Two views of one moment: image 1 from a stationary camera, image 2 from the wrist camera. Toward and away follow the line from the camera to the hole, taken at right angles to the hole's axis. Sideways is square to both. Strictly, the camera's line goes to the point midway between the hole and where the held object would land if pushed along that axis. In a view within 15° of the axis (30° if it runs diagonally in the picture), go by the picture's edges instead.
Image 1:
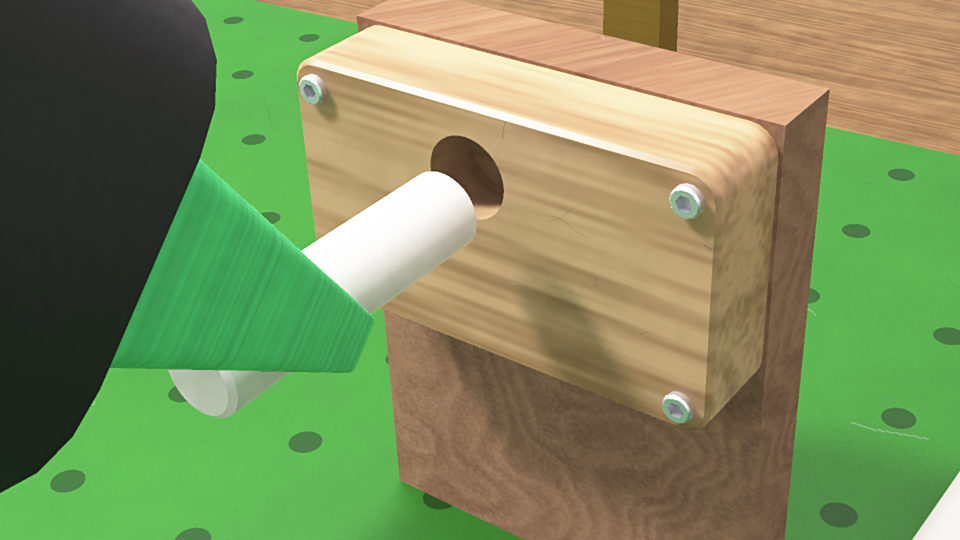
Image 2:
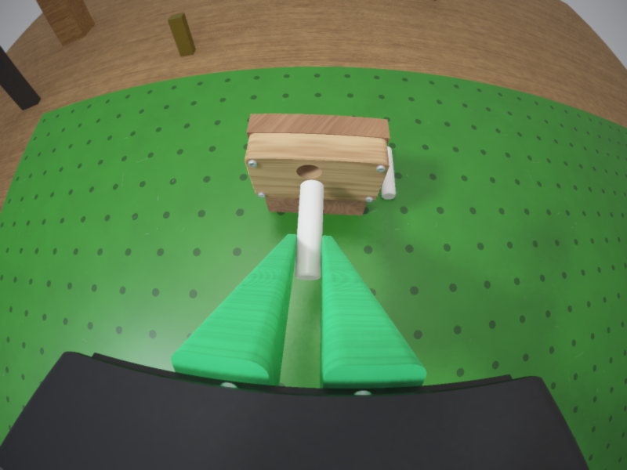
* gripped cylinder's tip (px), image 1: (446, 208)
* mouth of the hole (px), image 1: (466, 178)
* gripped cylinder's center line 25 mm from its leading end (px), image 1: (351, 273)
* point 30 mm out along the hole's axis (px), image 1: (355, 252)
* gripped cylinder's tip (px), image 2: (312, 185)
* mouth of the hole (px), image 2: (309, 172)
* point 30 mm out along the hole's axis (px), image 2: (306, 214)
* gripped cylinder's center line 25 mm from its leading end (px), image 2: (310, 221)
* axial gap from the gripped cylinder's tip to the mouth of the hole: 9 mm
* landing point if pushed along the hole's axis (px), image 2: (312, 173)
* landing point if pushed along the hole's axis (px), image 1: (477, 186)
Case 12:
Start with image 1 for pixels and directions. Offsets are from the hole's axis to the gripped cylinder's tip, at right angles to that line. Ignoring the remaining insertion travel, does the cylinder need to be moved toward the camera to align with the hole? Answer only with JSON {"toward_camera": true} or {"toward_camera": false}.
{"toward_camera": false}
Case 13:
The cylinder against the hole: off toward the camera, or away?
toward the camera
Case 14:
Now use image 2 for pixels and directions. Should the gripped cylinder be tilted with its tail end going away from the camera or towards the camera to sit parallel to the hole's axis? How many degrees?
0°
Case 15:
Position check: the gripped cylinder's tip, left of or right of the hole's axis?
right
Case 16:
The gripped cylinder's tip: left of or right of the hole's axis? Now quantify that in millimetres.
2 mm right
